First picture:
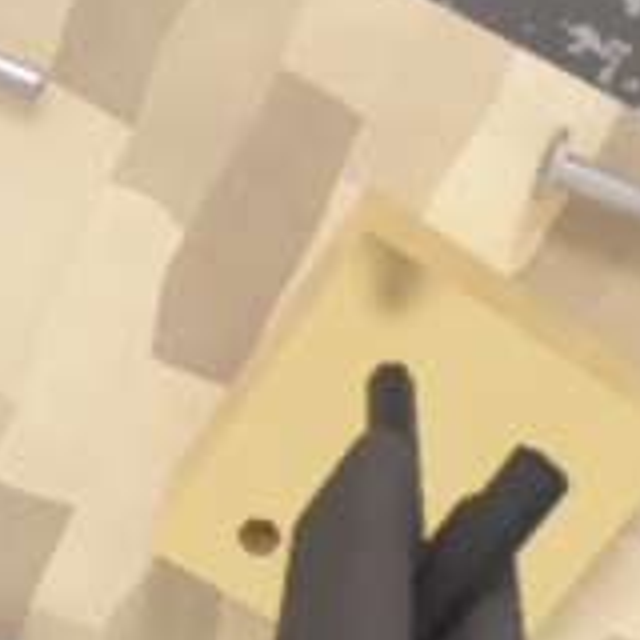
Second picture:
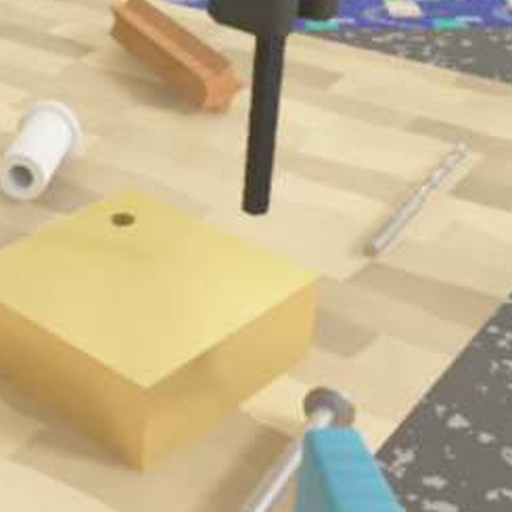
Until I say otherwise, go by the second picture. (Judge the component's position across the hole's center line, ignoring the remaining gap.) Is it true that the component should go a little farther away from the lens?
Yes

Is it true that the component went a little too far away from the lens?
No

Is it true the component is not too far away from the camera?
Yes

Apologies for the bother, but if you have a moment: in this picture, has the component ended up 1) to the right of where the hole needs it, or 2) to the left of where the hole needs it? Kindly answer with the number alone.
1

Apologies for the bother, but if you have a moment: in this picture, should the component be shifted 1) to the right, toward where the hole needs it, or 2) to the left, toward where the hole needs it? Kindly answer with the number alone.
2
